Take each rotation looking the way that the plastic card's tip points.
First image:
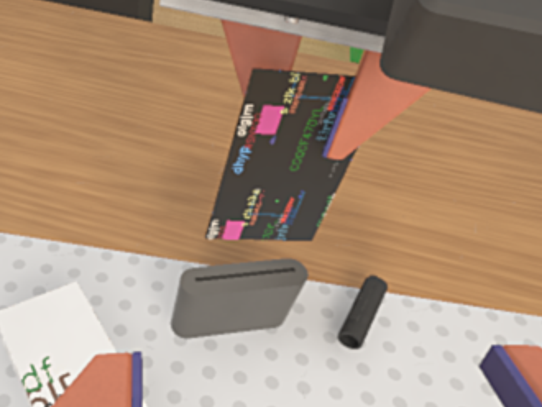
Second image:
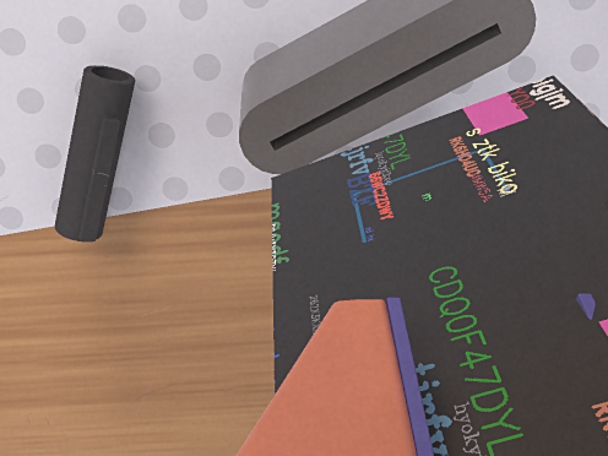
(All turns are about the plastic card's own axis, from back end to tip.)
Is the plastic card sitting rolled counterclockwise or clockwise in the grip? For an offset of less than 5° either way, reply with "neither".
counterclockwise
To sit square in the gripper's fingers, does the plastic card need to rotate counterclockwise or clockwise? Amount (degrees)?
22° clockwise
